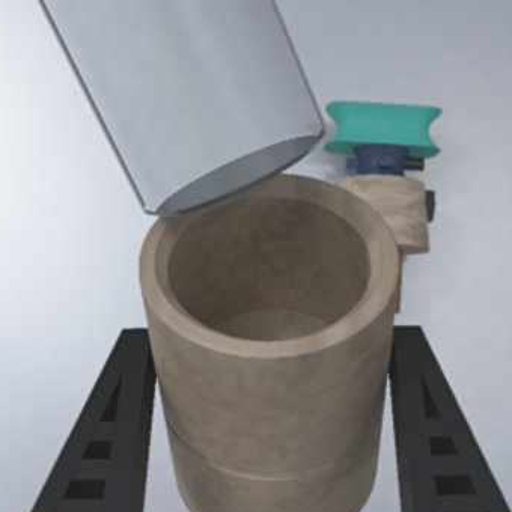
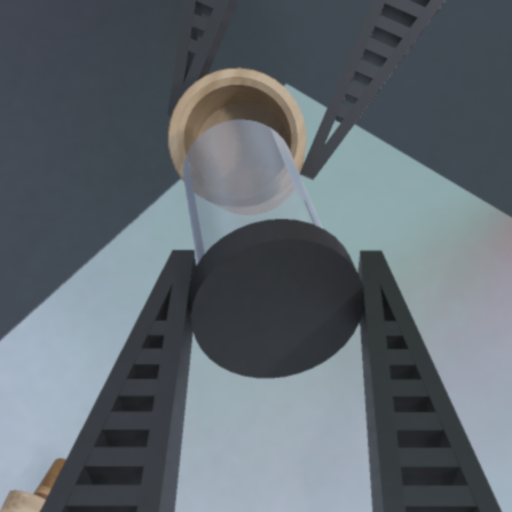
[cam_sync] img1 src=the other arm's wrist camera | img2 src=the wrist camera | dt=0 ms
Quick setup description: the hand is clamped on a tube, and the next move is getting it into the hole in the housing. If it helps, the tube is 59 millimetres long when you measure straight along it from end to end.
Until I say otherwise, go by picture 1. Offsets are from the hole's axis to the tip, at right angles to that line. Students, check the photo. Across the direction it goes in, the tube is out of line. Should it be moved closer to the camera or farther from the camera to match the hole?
Closer

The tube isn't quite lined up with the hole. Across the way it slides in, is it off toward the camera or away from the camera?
away

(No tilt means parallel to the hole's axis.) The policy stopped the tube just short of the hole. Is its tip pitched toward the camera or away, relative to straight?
Its tip is pitched toward the camera.

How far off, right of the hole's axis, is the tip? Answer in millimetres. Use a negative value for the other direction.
-3.8

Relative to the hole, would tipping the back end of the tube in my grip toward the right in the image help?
Yes

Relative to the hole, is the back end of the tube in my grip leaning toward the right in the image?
No
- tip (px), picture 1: (237, 175)
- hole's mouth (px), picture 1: (269, 255)
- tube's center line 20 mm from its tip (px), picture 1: (173, 33)
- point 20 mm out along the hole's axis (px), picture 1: (265, 137)
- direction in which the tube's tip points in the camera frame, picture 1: [0.39, 0.84, 0.38]
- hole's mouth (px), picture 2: (237, 138)
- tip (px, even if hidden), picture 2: (238, 169)
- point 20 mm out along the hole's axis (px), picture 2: (230, 125)
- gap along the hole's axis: 7.7 mm
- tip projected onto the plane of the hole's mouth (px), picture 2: (240, 172)
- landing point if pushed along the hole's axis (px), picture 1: (240, 217)

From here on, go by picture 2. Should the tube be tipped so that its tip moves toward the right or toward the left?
Its tip should move toward the right.
